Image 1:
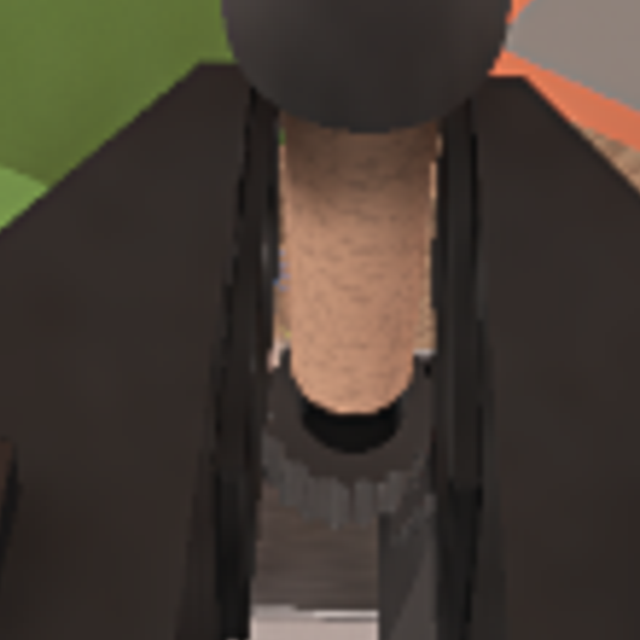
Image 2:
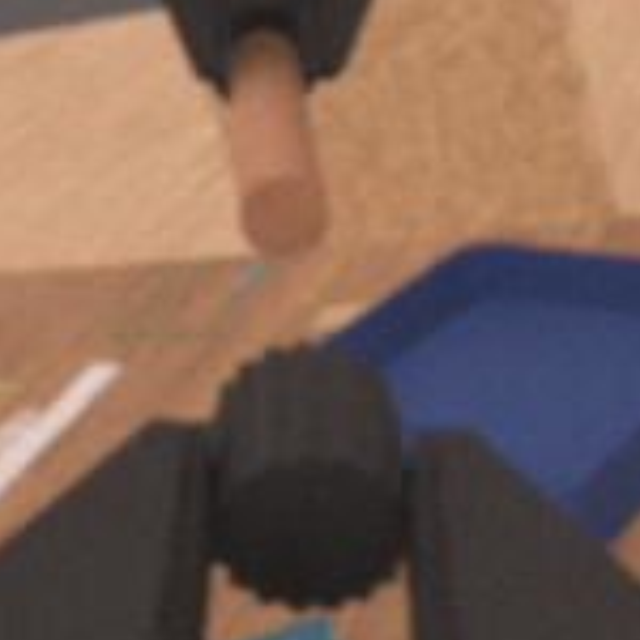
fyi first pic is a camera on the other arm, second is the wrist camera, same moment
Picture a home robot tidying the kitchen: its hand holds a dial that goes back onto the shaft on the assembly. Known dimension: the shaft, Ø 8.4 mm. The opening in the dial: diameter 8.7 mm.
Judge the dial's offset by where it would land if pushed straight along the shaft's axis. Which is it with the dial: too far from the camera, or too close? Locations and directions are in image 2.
Too far from the camera, 5.9 mm.
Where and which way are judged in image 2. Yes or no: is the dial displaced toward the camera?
No
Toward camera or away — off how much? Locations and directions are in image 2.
5.9 mm away from the camera.
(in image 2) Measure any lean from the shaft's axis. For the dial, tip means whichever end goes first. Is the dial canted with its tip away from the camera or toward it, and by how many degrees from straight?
Tip toward the camera, 3°
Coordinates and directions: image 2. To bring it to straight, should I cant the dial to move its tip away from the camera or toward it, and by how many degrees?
Tip away from the camera, 3°
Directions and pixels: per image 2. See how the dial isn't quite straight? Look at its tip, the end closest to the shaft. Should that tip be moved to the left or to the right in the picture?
Left
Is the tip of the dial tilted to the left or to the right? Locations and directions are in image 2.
The tip is tilted to the right.
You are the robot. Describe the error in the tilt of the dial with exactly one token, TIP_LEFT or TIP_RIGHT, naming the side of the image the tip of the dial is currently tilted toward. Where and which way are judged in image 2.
TIP_RIGHT
